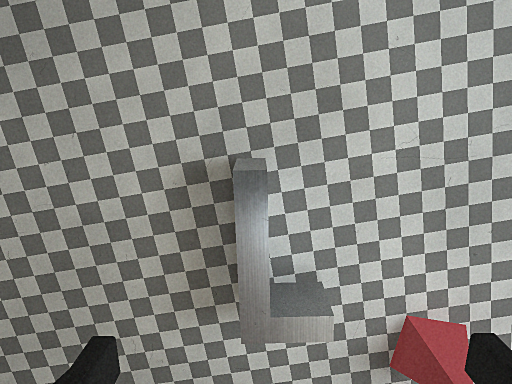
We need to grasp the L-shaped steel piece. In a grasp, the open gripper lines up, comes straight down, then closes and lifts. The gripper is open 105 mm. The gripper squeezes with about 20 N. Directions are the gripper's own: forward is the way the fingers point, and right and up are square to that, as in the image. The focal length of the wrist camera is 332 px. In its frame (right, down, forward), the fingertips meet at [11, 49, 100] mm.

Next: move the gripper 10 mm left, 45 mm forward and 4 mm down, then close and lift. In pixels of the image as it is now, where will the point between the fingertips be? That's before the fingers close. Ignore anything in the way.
[258, 285]

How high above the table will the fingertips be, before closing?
40 mm

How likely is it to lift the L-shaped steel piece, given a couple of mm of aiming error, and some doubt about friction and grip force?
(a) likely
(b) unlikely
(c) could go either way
b

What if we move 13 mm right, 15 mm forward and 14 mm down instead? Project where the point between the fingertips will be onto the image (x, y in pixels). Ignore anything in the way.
[322, 355]

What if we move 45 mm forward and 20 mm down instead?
[281, 317]

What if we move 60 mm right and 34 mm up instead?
[511, 248]

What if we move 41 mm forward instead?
[282, 282]

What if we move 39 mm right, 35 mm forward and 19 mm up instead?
[383, 245]

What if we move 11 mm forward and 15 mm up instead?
[289, 289]

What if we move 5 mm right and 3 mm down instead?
[307, 361]

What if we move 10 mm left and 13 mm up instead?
[258, 317]
